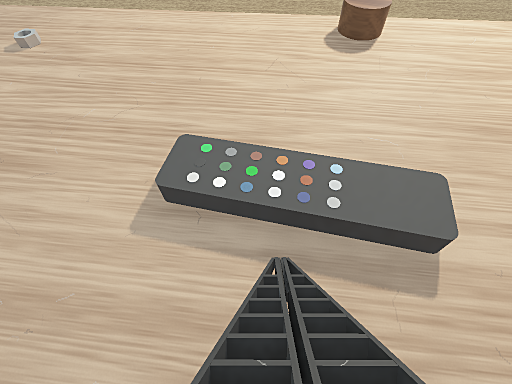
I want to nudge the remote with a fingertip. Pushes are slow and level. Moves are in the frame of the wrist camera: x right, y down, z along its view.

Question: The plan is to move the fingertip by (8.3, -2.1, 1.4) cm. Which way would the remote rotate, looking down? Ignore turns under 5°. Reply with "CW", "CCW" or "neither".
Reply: CCW
